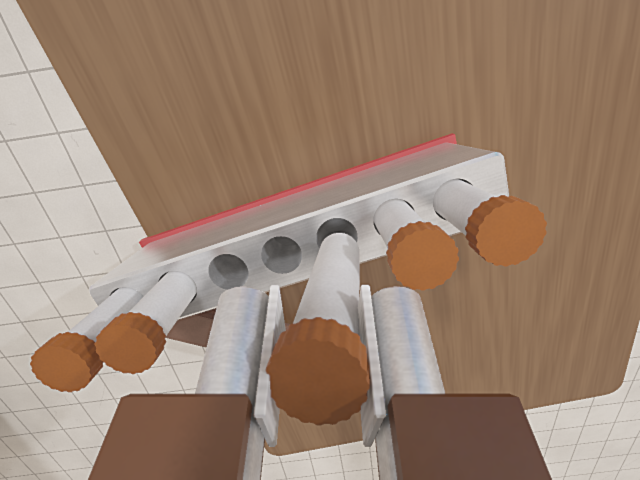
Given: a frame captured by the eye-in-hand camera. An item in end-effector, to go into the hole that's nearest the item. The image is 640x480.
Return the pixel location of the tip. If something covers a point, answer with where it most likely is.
(339, 251)
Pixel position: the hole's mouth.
(336, 237)
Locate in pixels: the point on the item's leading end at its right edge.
(357, 249)
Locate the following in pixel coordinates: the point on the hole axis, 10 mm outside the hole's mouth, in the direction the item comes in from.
(338, 246)
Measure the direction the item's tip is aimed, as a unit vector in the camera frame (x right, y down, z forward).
[0.12, -0.30, 0.95]
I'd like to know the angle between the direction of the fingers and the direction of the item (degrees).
28.7°
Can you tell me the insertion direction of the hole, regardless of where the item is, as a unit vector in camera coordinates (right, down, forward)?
[0.00, -0.35, 0.94]
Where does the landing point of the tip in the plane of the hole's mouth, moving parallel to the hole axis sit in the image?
(338, 244)
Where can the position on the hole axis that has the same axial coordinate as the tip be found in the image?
(337, 243)
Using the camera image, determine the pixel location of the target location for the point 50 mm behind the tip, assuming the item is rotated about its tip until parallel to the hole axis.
(349, 318)
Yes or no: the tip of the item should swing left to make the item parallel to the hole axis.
yes
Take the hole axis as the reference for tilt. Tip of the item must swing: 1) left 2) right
1
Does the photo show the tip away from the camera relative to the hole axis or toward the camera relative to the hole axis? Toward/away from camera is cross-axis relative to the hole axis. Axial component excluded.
away
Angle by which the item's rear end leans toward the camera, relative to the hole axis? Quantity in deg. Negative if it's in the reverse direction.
3.8
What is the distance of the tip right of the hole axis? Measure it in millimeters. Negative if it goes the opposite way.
0
